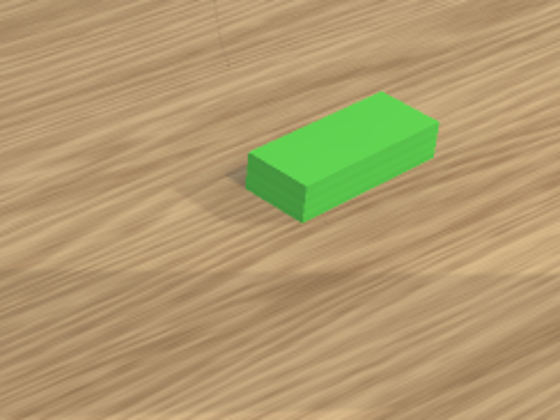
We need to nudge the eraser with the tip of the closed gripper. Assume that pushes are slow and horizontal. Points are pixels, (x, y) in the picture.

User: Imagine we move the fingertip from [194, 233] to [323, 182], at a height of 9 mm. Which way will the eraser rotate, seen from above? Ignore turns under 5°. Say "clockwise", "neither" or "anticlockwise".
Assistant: anticlockwise
